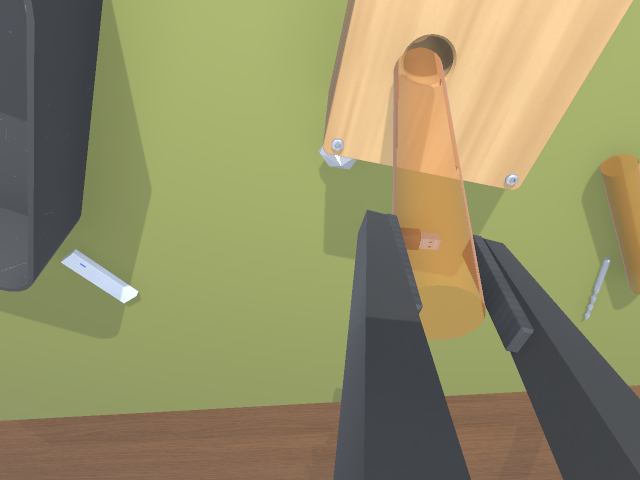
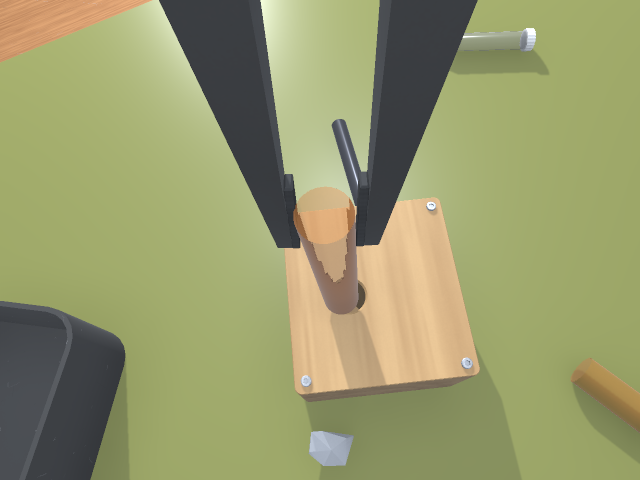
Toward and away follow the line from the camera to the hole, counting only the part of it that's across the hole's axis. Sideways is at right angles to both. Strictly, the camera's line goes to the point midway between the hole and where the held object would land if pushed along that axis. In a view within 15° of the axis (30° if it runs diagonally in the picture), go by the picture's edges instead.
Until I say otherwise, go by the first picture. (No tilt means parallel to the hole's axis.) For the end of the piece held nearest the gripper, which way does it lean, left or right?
left
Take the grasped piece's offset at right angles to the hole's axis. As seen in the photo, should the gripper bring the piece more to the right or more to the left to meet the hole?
It should bring it more to the right.
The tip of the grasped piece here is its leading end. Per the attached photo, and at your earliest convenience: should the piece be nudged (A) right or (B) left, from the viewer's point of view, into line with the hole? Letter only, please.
A
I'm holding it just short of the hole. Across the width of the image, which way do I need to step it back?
To the right.
